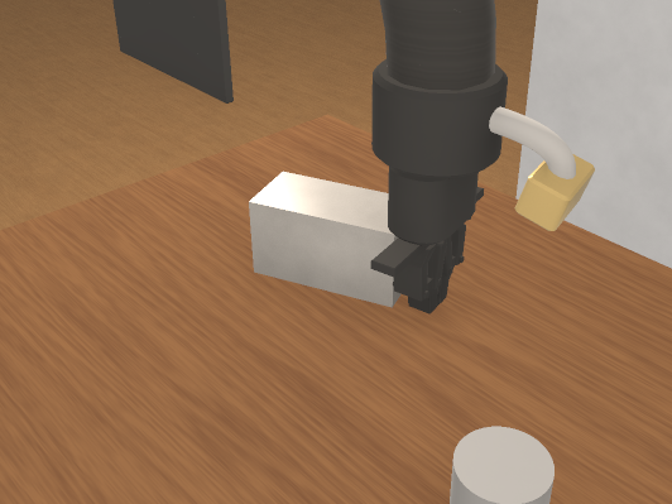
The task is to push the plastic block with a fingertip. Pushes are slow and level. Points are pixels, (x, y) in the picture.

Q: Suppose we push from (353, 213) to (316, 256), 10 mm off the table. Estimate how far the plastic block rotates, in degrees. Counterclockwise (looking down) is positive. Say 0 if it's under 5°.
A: 48
